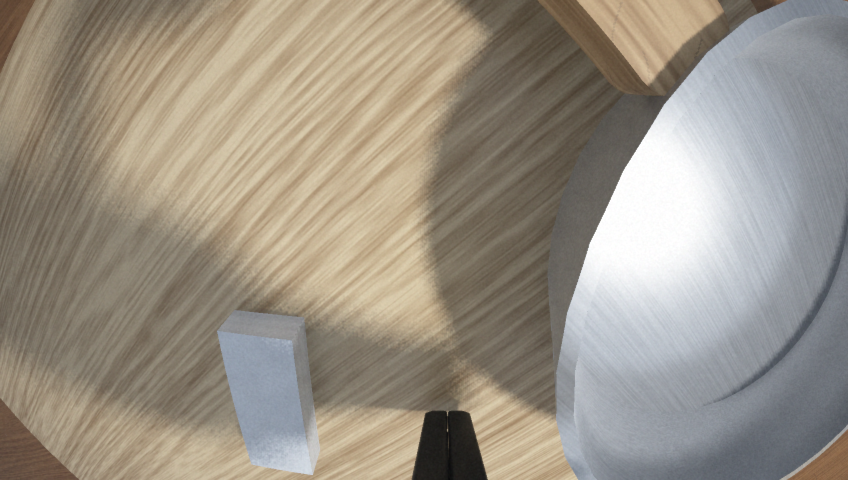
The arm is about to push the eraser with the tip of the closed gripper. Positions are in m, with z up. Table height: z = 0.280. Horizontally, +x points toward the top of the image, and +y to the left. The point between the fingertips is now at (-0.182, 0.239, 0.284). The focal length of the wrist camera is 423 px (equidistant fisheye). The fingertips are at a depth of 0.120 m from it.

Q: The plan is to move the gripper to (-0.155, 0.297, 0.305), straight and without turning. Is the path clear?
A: Yes

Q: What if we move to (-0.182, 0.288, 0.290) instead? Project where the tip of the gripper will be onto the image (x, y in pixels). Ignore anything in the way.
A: (284, 419)
